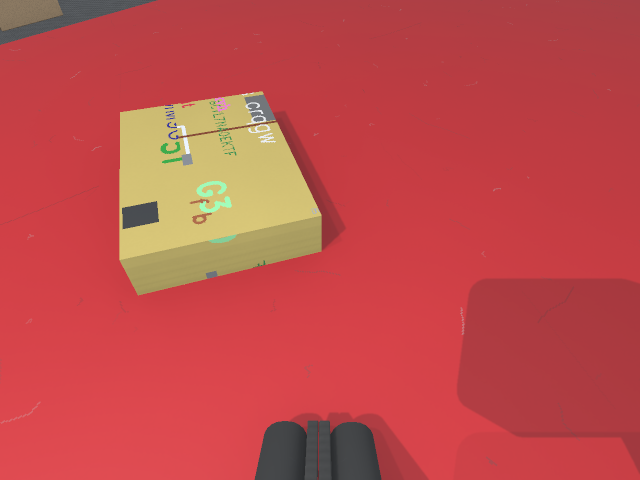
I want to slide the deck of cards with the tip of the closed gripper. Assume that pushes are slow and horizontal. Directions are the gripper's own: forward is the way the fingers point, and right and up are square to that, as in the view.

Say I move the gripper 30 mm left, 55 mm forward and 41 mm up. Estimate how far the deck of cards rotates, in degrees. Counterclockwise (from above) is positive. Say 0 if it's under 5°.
0
